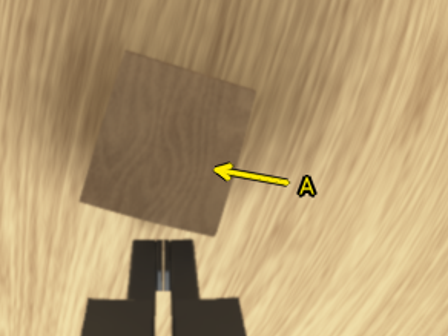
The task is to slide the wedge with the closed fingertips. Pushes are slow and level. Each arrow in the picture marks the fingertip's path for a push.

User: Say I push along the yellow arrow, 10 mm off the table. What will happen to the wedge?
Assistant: It slides along with almost no turn.
